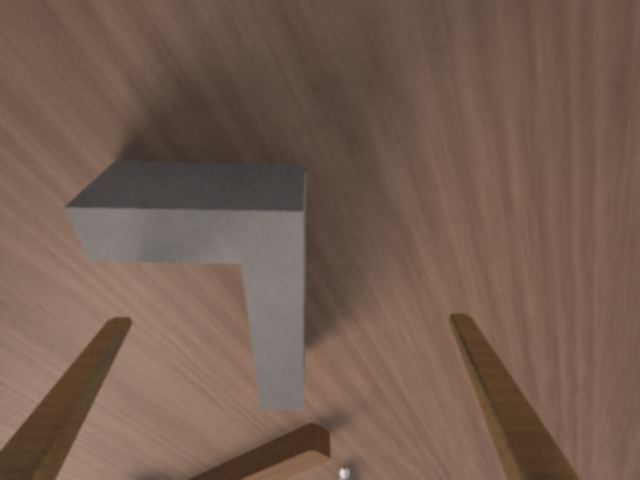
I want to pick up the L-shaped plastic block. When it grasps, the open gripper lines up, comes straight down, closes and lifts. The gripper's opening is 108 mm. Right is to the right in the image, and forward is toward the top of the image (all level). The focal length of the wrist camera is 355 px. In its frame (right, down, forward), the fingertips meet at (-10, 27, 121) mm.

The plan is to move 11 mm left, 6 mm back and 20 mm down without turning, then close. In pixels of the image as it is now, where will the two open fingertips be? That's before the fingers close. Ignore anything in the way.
(128, 292) and (401, 289)

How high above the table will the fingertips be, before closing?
19 mm

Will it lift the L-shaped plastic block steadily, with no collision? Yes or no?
Yes

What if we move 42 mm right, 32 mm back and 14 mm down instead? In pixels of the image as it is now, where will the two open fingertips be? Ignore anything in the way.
(267, 345) and (520, 342)

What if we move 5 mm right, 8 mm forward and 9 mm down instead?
(149, 284) and (462, 281)
